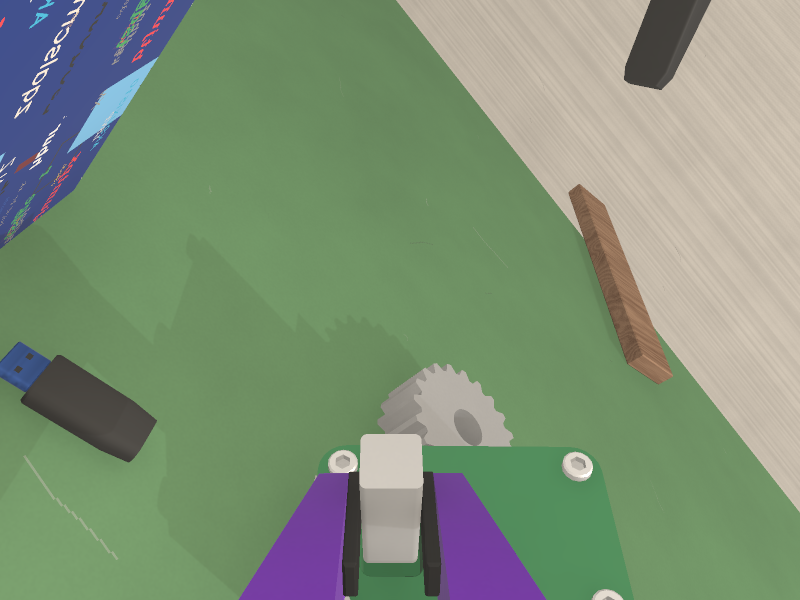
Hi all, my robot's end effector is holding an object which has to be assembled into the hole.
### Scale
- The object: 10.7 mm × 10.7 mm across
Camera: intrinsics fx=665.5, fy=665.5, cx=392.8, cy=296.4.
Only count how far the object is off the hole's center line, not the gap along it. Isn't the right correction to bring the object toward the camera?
Yes

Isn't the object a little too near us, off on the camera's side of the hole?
No

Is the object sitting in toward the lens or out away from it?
out
